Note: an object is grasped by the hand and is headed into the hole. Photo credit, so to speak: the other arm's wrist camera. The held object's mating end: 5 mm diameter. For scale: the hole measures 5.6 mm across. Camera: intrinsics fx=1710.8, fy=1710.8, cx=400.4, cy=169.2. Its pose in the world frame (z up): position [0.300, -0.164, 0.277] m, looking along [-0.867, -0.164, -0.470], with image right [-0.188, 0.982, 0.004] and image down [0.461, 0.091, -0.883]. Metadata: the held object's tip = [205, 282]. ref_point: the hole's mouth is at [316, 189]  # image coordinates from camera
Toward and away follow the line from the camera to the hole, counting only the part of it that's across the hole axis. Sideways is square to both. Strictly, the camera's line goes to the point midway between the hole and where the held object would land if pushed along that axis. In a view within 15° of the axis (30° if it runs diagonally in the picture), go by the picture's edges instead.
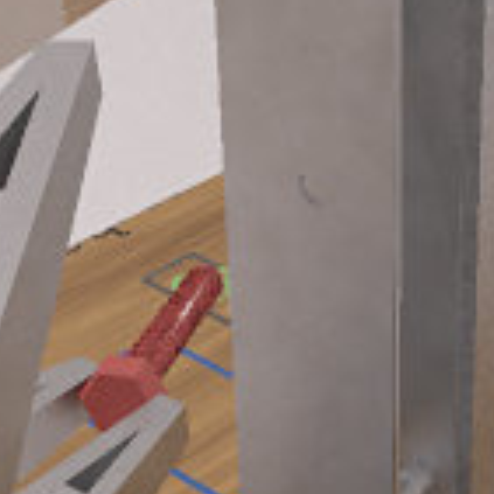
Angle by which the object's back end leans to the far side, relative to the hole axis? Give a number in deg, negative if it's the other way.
-17
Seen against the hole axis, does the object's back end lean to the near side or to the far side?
Near side
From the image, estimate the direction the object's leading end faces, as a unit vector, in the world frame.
[-0.99, -0.01, -0.15]
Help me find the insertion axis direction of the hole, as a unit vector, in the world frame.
[-0.96, 0.26, 0.00]
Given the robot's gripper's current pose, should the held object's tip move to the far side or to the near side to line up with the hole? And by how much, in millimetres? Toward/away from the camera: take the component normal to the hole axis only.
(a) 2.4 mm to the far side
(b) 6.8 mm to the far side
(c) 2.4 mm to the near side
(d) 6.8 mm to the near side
c
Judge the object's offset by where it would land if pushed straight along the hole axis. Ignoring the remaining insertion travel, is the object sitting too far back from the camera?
Yes.
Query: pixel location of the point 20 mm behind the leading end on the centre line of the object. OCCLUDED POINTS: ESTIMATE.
[156, 349]
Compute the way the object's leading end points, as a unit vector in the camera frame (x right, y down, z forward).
[0.18, -0.33, 0.93]
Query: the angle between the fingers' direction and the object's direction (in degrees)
29
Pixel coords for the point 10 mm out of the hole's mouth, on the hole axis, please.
[280, 221]
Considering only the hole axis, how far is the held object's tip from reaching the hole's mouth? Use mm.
25.3 mm
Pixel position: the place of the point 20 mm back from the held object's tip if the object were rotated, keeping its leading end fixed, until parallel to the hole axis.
[114, 363]
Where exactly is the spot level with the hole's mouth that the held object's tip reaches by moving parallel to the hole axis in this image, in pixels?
[303, 195]
